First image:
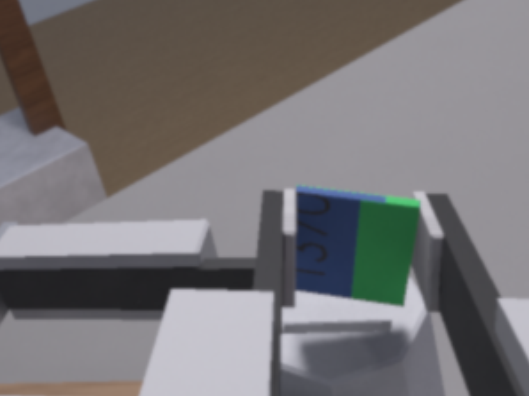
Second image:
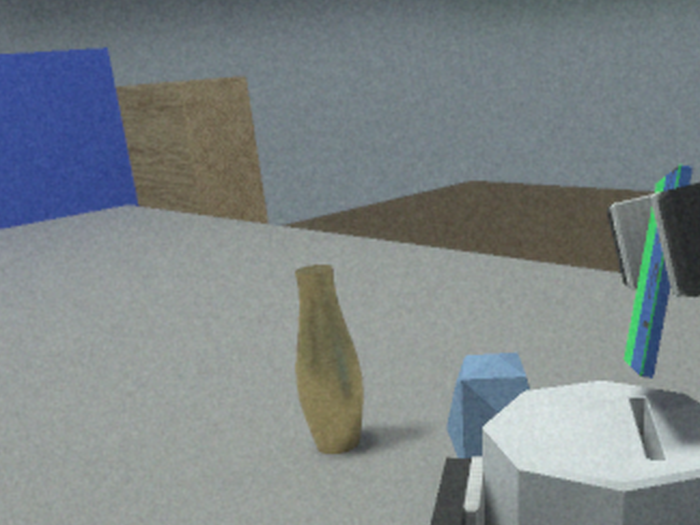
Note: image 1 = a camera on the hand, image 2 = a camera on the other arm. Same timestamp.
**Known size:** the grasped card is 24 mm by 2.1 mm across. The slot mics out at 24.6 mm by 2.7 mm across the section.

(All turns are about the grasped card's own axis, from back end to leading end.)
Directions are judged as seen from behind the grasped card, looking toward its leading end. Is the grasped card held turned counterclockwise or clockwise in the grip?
Clockwise
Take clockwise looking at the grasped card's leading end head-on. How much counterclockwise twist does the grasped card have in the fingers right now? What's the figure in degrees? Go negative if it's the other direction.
+8
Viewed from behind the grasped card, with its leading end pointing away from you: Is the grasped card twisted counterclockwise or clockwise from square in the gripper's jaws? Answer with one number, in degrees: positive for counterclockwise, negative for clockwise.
-8
